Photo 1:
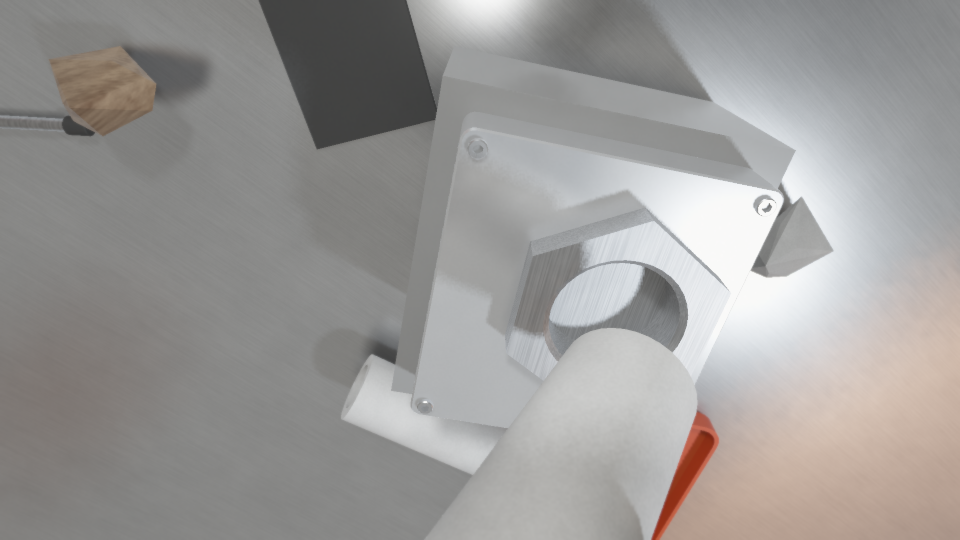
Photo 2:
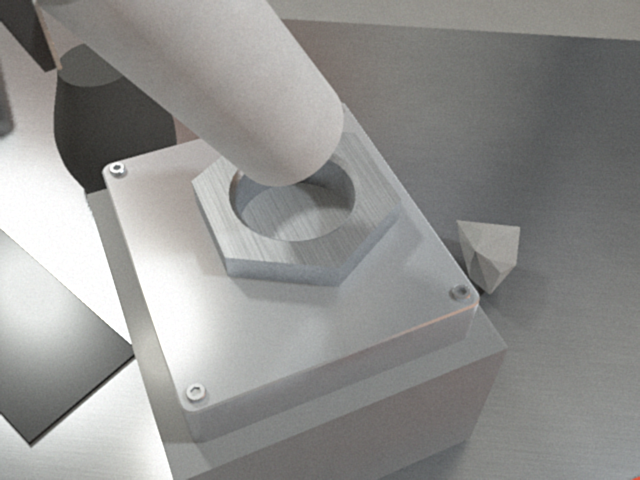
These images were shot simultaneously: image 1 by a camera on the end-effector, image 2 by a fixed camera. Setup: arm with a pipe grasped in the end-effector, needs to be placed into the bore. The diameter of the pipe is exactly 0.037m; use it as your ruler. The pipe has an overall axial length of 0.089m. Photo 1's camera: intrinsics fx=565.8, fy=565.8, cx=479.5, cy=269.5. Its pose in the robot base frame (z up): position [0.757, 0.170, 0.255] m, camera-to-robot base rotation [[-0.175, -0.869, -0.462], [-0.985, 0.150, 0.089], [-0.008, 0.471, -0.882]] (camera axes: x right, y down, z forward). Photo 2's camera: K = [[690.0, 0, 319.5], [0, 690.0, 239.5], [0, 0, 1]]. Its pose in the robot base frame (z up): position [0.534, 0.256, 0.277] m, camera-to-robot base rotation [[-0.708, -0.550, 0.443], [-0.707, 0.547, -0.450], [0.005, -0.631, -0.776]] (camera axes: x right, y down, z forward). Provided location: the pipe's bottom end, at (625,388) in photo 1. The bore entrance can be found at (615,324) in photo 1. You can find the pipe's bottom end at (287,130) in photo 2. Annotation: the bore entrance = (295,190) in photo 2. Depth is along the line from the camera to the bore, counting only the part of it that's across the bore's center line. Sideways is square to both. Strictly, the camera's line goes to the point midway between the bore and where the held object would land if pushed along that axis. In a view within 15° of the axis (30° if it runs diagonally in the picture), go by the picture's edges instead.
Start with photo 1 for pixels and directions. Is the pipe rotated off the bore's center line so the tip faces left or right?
Right

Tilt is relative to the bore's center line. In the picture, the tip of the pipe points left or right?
right

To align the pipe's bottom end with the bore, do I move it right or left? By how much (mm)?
Right, 3.2 mm

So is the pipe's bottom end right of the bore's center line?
No

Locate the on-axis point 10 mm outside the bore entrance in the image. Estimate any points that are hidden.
(621,342)

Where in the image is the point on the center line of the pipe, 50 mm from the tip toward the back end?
(549,528)

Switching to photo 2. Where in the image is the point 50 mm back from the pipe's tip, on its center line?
(196,35)

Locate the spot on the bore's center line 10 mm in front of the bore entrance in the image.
(294,169)

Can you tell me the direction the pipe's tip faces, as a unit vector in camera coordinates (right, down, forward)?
[0.40, 0.32, 0.86]

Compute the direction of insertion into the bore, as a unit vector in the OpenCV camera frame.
[-0.01, 0.63, 0.78]

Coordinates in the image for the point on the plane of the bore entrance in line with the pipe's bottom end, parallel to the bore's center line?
(290,196)

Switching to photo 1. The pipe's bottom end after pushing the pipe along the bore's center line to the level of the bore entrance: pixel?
(605,327)

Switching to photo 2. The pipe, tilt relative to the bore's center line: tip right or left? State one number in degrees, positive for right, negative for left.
25

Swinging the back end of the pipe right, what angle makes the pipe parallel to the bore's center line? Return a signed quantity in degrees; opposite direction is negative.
25
